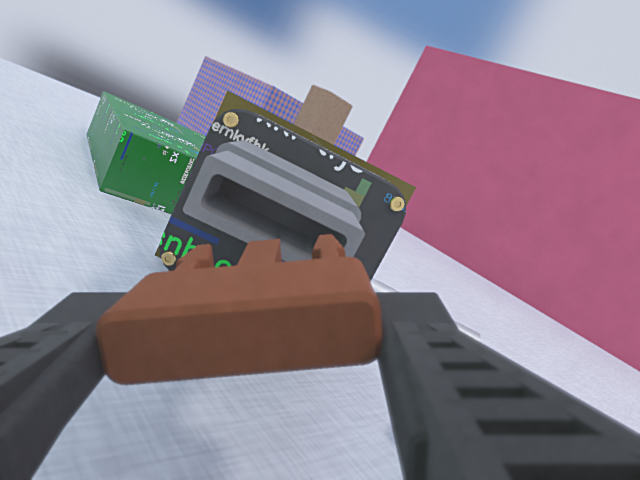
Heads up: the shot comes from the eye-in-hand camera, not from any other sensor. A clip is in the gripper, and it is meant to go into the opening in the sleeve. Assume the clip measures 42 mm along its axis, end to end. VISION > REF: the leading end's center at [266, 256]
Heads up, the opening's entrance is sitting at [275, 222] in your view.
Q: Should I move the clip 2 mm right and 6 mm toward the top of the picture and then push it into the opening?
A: No. Roll the clip 31 degrees clockwise, as seen from its rear end. Then make that move, and slide it straight in.
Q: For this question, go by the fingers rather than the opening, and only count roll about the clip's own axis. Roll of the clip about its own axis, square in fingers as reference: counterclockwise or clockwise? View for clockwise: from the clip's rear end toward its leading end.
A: Counterclockwise
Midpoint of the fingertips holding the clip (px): [254, 312]
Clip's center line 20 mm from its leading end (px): [257, 286]
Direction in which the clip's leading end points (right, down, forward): [-0.03, -0.22, 0.97]
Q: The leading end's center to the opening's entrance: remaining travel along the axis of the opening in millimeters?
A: Unclear from nearly end-on: roughly 0 to 9 mm. A side view would help.
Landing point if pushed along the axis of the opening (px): [268, 248]
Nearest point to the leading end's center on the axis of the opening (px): [272, 228]
